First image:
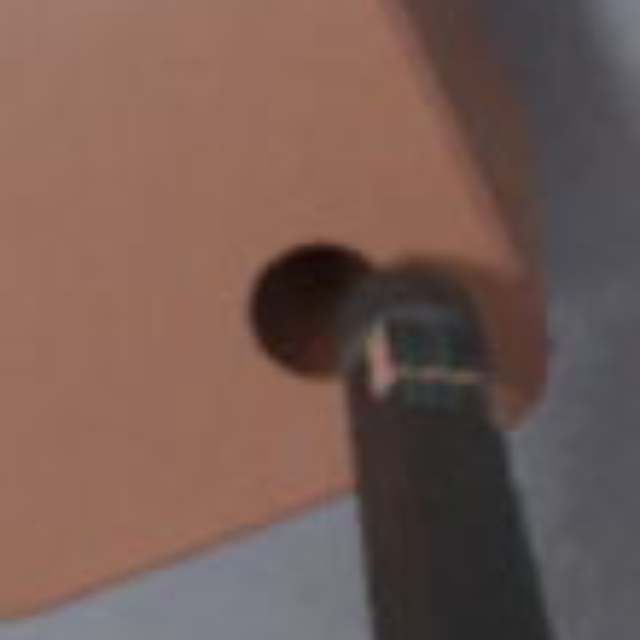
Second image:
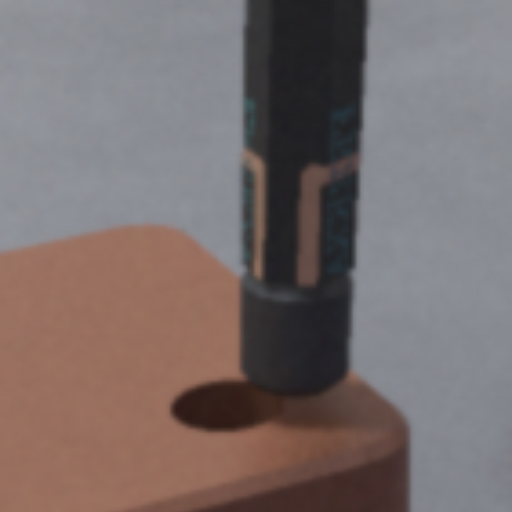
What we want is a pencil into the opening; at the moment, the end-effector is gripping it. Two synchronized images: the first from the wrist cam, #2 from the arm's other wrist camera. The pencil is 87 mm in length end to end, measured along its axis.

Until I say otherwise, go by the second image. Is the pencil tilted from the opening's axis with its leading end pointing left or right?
left
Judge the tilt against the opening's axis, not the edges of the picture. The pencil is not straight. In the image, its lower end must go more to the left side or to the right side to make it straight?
right
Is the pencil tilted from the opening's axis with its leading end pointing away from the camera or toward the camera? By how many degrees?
toward, 1°
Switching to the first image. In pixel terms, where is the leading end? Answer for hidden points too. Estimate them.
(408, 327)
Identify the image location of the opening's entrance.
(321, 312)
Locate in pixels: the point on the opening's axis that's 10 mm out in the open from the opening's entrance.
(314, 379)
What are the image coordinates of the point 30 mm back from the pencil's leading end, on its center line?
(447, 549)
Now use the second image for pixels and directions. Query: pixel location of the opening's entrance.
(227, 405)
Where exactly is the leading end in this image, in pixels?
(293, 380)
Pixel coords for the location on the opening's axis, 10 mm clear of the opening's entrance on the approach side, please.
(219, 277)
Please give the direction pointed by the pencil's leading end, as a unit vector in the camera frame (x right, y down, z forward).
[0.00, 0.83, 0.55]
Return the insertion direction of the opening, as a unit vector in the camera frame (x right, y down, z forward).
[0.07, 0.82, 0.57]
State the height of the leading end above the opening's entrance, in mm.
1.8 mm
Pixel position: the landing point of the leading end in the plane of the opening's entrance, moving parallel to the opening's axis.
(294, 402)
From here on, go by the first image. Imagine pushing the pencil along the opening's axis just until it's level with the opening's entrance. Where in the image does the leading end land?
(408, 315)
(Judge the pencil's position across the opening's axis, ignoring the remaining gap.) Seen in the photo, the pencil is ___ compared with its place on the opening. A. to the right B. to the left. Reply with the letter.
A
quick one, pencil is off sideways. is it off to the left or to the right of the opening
to the right
